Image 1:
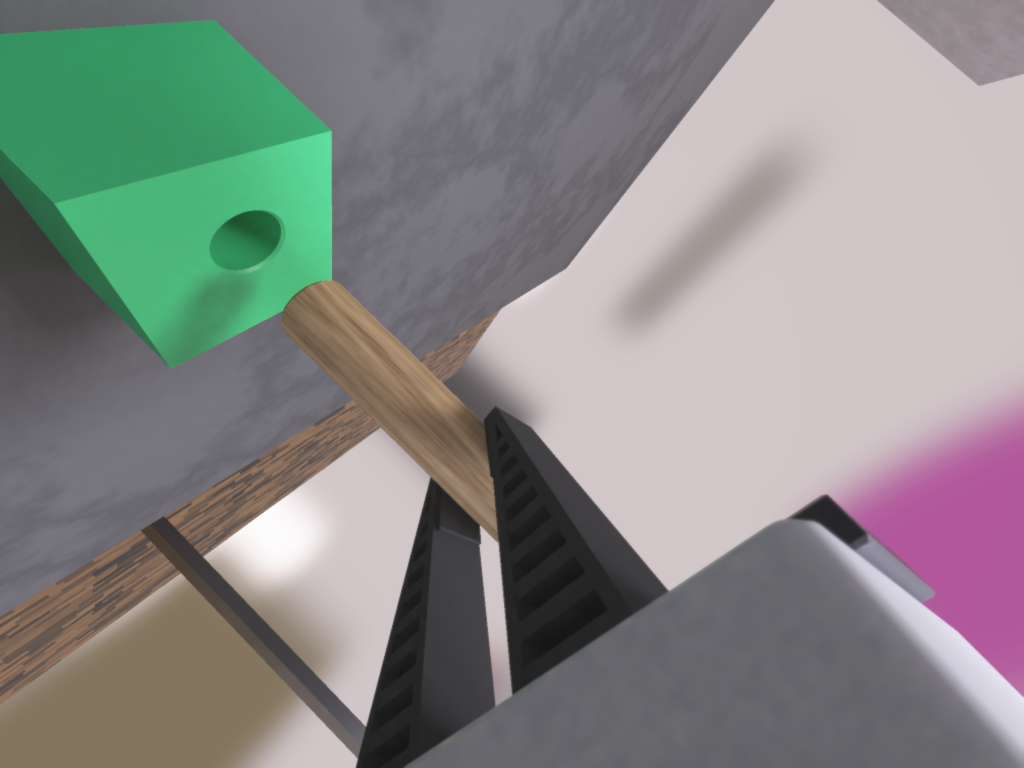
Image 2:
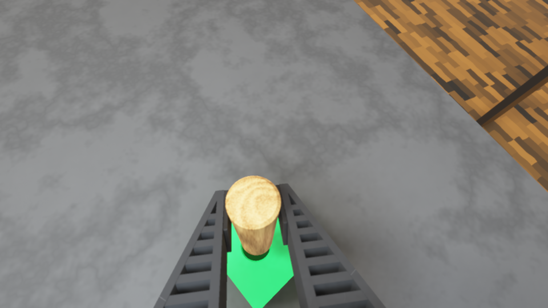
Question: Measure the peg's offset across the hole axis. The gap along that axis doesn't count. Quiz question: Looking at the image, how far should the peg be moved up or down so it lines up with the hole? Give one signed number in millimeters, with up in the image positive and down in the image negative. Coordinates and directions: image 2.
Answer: -0.8 mm
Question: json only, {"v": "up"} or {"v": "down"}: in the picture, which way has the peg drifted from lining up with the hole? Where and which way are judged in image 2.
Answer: {"v": "up"}
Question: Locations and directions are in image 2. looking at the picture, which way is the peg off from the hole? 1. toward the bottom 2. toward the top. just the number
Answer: 2
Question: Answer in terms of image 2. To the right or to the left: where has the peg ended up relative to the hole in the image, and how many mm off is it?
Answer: To the right, 1.0 mm
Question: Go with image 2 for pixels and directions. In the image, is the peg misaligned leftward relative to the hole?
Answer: No
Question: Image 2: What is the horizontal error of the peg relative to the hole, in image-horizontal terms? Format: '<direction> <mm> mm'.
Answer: right 1.0 mm
